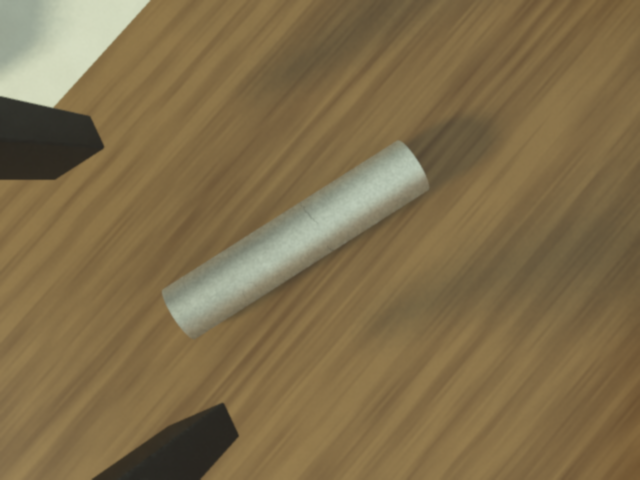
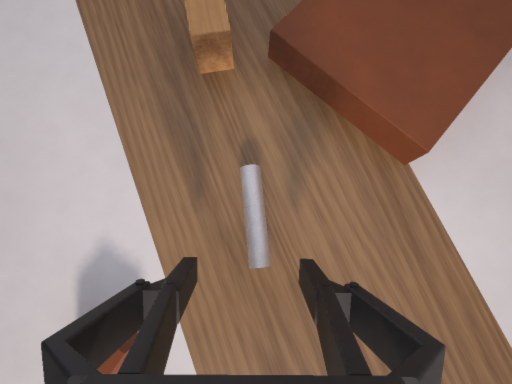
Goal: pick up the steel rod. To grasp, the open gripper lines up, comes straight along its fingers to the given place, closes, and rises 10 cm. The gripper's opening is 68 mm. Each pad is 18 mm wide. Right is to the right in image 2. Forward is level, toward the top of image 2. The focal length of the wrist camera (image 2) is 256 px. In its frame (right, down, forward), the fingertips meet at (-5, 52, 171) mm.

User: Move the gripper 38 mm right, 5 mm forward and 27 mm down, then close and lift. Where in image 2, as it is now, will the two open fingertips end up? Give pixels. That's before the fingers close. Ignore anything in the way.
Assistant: (253, 260) and (340, 261)

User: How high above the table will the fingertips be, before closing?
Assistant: 11 mm

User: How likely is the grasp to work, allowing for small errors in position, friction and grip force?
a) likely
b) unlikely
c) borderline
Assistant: b

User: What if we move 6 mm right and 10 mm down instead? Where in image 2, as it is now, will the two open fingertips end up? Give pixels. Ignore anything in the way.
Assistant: (209, 268) and (305, 270)

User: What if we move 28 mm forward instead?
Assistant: (199, 227) and (297, 229)

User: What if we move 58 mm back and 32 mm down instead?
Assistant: (202, 347) and (293, 348)

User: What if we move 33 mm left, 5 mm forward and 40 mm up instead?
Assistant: (117, 266) and (250, 268)

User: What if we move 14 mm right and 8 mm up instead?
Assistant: (216, 270) and (322, 272)

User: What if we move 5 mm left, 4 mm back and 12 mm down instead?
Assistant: (193, 274) and (289, 276)

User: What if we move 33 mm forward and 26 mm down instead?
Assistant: (205, 224) and (291, 225)
